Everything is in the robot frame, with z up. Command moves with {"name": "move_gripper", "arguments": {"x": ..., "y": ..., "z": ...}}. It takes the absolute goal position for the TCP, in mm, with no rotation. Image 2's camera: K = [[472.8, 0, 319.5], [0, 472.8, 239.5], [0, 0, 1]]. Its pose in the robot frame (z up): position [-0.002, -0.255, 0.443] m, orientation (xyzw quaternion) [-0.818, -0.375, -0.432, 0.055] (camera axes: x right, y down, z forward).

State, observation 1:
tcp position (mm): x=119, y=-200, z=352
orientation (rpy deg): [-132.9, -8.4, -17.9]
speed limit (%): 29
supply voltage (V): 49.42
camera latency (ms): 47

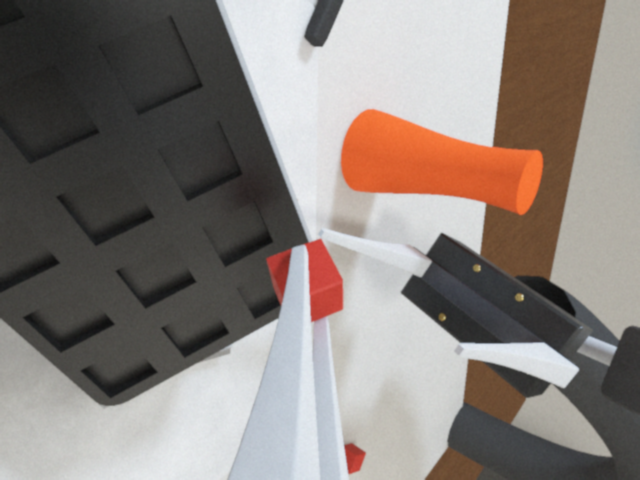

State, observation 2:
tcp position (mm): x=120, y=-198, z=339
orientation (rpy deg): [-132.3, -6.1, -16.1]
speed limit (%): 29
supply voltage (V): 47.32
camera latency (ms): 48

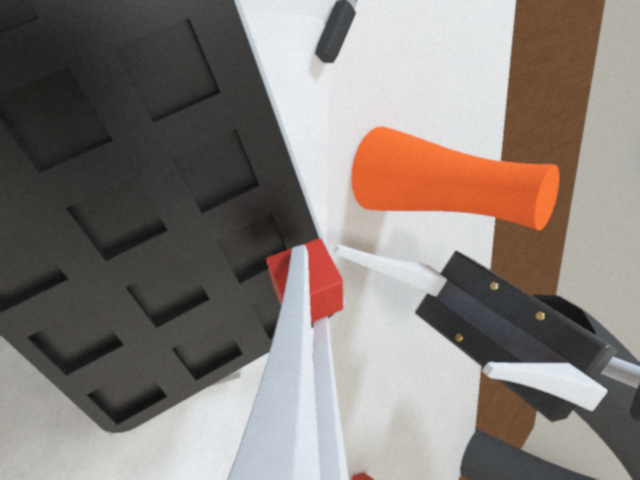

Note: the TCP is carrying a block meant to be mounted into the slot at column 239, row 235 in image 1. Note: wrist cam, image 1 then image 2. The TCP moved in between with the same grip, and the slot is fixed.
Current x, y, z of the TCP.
x=120, y=-198, z=339
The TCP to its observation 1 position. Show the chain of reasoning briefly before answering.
Now at x=120, y=-198, z=339
Move by x=-1, y=-2, z=13
x: 120 - 1 = 119
y: -198 - 2 = -200
z: 339 + 13 = 352
Answer: {"name": "move_gripper", "arguments": {"x": 119, "y": -200, "z": 352}}
